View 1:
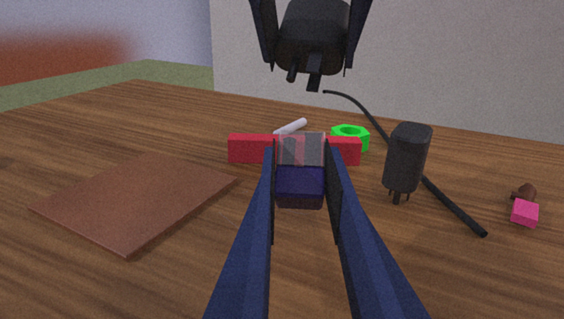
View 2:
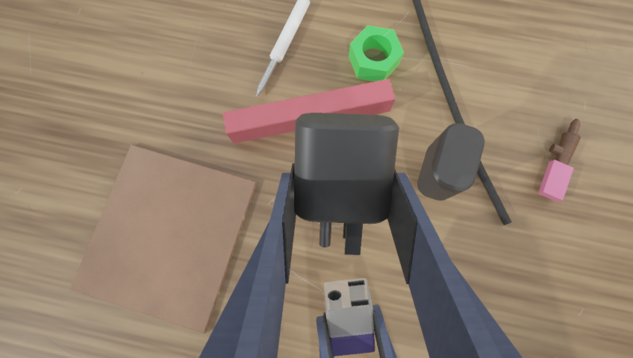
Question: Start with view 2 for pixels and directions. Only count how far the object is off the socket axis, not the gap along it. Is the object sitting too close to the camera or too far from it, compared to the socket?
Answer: Too close

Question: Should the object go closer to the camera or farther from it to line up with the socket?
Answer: Farther

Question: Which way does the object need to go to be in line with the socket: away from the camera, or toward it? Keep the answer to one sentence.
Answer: It needs to go away from the camera.

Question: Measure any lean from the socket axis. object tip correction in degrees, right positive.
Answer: 8

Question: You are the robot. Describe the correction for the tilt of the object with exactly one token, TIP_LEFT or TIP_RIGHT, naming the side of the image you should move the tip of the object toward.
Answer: TIP_RIGHT

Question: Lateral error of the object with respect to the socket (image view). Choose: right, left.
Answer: Left

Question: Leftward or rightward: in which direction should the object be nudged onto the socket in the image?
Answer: Rightward

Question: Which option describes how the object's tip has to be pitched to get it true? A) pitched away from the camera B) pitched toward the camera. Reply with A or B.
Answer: A

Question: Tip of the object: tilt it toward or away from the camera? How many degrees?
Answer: Away, 6°
